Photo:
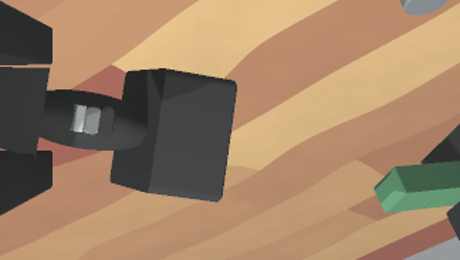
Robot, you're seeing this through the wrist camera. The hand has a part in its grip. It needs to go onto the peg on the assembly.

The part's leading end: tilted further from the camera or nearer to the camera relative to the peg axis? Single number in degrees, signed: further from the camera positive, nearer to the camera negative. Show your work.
If it were straight, the part would be seen about 61° from end-on
It's seen about 68° from end-on
Its rear end leans 68 - 61 = 7° further from the camera, so its leading end points nearer to the camera
Final answer: -7
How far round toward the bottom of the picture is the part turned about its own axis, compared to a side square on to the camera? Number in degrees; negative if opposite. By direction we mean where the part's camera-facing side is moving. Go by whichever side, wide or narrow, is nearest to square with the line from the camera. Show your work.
Across its leading end, its midline runs from (197, 196) to (213, 81)
Square to the camera, that would run from (197, 196) to (214, 81)
So it's rolled about 1° toward the top of the picture
Final answer: -1
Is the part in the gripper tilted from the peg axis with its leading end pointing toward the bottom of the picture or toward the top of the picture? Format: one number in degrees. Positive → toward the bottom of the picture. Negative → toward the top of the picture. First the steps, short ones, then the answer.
Leading end at (205, 138)
20 mm back along its center line: (65, 117)
If it were straight, that would be at (69, 147)
The difference has a component of 31.6 px toward the top of the picture
At about 7.75 px/mm, that's 31.6 / 7.75 = 4.1 mm
Its rear end leans asin(4.1 / 20) = 12° that way, so its leading end points toward the bottom of the picture
Final answer: 12
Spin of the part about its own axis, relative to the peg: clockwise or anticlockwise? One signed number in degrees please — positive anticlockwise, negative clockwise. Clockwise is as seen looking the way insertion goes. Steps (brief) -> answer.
Across its leading end, its midline runs from (197, 196) to (213, 81)
Matched to the peg, that would run from (211, 189) to (200, 91)
So it's rolled about 35° clockwise
Final answer: -35
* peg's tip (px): (384, 190)
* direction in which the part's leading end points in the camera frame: [0.94, 0.18, 0.30]
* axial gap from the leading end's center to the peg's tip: 30.4 mm
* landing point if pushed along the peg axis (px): (381, 127)
